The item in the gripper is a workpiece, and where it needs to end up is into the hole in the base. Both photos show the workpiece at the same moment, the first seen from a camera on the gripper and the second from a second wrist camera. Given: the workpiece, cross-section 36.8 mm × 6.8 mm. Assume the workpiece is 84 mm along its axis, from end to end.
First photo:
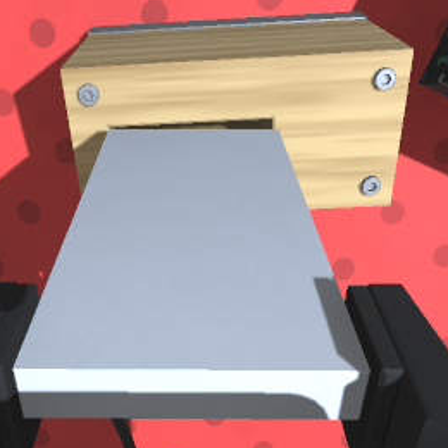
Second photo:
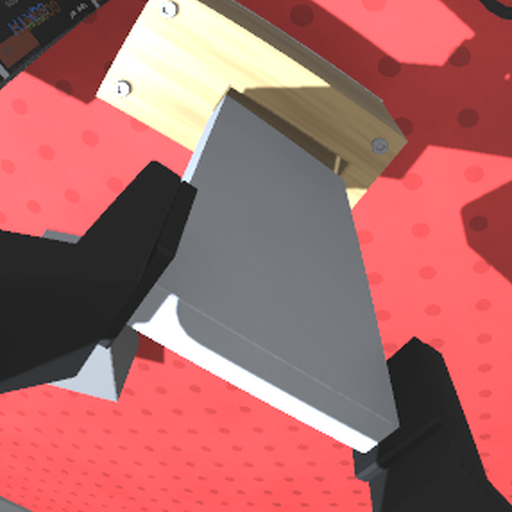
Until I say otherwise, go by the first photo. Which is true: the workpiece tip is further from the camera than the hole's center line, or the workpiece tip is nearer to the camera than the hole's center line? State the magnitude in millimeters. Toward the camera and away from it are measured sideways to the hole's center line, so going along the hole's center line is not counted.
Nearer, 1.2 mm
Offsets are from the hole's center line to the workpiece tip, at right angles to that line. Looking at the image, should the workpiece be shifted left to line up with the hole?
Yes
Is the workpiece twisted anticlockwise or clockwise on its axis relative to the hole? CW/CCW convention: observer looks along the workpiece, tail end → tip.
Clockwise
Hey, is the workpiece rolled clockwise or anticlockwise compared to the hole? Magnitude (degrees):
Clockwise, 3°
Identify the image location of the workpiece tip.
(193, 144)
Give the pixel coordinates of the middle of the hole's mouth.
(190, 140)
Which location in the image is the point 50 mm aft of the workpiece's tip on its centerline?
(192, 248)
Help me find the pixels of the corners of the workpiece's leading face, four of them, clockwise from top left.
(108, 128), (278, 129), (275, 160), (111, 159)
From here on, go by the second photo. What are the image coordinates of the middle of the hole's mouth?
(283, 136)
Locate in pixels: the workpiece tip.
(278, 147)
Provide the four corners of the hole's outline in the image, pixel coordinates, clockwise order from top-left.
(230, 87), (349, 164), (332, 185), (215, 110)
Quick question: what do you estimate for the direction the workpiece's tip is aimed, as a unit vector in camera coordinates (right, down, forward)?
[0.01, -0.59, 0.81]
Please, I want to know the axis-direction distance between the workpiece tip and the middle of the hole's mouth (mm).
7.0 mm
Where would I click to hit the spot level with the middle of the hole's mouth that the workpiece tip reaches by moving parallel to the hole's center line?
(278, 138)
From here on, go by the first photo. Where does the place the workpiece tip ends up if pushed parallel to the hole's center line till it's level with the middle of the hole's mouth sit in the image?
(193, 135)
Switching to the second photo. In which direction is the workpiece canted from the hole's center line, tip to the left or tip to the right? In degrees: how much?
0°
